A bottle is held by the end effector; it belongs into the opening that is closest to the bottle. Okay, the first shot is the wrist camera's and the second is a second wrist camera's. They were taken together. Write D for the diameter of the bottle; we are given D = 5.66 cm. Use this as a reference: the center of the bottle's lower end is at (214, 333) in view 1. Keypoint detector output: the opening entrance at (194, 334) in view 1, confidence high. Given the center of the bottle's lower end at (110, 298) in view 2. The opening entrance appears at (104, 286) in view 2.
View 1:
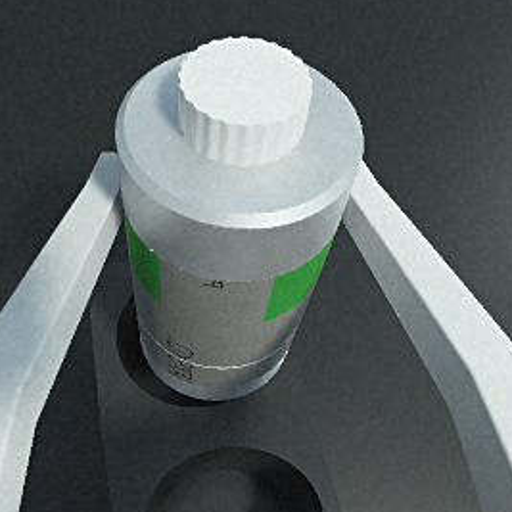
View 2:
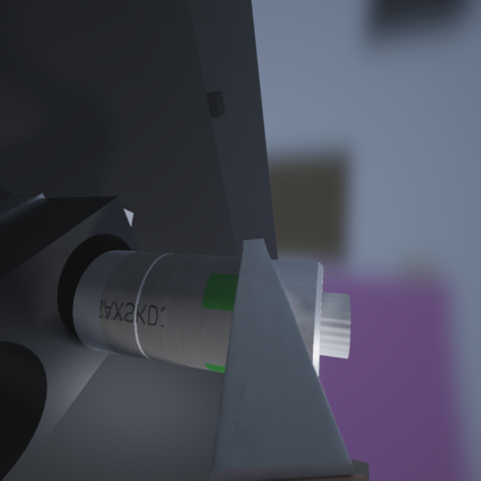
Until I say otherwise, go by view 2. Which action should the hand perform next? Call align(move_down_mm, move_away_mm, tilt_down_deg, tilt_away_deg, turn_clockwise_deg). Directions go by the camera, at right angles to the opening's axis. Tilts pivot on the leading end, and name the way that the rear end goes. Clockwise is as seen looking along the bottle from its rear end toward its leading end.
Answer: align(-6.6, -4.1, 0, -2, 0)
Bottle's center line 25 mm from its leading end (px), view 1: (218, 305)
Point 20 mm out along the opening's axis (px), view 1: (194, 313)
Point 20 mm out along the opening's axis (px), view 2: (133, 288)
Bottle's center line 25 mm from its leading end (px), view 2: (147, 302)
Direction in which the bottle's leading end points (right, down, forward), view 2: [-0.96, -0.04, 0.28]
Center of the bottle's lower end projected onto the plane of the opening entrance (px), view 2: (107, 298)
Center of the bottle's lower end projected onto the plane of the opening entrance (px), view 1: (214, 335)
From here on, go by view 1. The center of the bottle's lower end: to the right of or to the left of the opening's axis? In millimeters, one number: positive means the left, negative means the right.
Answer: -8
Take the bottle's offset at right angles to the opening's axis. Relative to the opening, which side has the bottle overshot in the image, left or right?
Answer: Right
